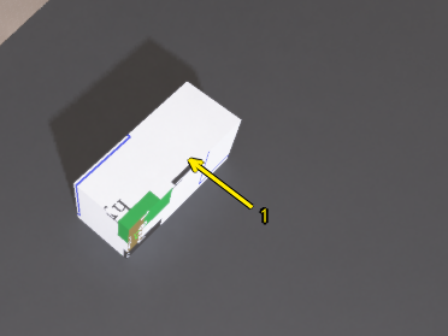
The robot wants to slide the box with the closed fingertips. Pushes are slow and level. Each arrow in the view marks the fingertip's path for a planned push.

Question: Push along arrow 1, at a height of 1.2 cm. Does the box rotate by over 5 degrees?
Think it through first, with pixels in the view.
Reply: The push goes from (250, 206) to (190, 160).
In the view, it goes mostly left.
The center of mass is at (157, 170). Projected to the push's height, it's at (155, 177).
The push's line passes above the center of mass.
Pushing left, above the center of mass, turns it counterclockwise.
Answer: Yes.
